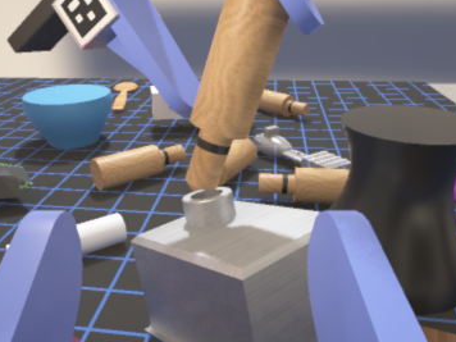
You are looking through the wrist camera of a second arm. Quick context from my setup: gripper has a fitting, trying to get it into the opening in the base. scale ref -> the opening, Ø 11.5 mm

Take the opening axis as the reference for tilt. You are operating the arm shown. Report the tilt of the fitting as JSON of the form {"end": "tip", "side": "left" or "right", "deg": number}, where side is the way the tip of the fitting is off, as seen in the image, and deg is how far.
{"end": "tip", "side": "left", "deg": 27}

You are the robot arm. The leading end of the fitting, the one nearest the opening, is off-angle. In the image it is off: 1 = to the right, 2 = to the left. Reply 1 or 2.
2

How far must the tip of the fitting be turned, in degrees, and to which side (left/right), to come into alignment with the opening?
27 degrees, right

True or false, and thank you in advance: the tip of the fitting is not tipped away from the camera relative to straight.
False

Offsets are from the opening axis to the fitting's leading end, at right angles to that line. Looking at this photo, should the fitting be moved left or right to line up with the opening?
It should be moved right.

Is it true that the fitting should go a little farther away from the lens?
Yes
